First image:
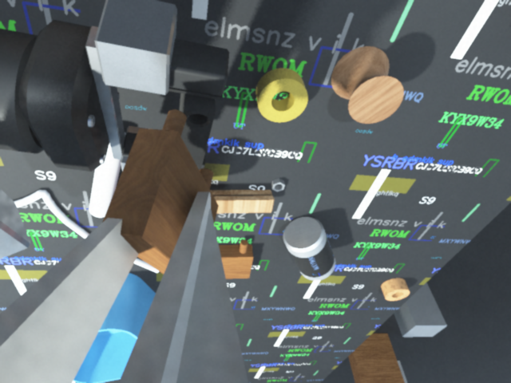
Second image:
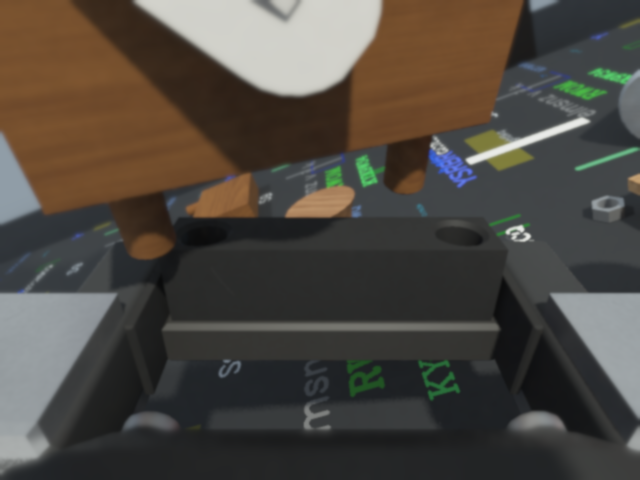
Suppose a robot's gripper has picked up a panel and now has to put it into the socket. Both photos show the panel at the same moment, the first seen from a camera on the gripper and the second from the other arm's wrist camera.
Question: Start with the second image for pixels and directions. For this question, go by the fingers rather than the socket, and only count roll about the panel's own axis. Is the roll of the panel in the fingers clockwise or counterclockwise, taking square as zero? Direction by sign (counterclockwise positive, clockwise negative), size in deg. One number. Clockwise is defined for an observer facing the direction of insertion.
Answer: 10.7
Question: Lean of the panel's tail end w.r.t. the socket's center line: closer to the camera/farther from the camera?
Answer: Closer
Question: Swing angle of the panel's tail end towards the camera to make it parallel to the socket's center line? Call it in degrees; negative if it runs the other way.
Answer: -12.1
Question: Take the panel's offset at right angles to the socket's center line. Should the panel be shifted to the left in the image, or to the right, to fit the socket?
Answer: It should be shifted to the right.
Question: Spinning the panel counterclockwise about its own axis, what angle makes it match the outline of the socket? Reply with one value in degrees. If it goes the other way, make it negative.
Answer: -22.2
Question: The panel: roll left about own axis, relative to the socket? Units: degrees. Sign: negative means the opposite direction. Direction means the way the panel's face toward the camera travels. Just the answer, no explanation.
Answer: -22.2
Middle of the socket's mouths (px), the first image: (193, 147)
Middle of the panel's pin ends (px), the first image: (194, 146)
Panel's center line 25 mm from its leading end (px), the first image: (179, 195)
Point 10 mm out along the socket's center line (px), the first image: (192, 165)
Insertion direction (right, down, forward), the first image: [-0.02, -0.92, 0.39]
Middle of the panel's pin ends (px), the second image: (288, 212)
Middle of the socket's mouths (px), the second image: (331, 232)
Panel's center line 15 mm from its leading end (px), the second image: (283, 133)
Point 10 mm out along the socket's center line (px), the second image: (332, 179)
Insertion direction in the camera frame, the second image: [0.00, 0.88, 0.48]
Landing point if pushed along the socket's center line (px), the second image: (289, 232)
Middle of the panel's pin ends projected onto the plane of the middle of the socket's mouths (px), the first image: (194, 139)
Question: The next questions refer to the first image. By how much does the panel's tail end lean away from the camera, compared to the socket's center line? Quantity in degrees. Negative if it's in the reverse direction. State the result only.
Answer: -0.8
